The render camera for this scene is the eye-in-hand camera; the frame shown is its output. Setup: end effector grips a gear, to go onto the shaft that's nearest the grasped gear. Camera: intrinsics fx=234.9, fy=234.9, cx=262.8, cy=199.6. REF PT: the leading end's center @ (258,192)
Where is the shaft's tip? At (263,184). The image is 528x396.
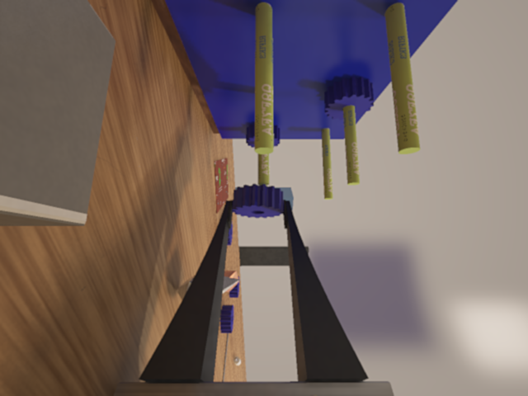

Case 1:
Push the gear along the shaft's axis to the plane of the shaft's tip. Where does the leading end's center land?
(258,183)
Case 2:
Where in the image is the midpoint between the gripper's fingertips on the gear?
(257,203)
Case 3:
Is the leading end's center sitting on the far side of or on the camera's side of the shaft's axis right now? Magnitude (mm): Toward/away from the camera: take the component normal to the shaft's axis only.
Unclear from this view: probably between 8.0 mm to the camera's side and 4.0 mm to the far side. A closer look or another angle would help.
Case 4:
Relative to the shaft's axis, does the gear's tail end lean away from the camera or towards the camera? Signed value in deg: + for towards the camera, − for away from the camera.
8
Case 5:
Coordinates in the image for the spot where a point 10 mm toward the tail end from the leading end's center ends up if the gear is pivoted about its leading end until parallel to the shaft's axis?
(258,209)
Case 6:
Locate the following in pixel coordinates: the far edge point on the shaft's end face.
(263,185)
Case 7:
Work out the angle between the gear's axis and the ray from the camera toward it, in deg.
71 degrees
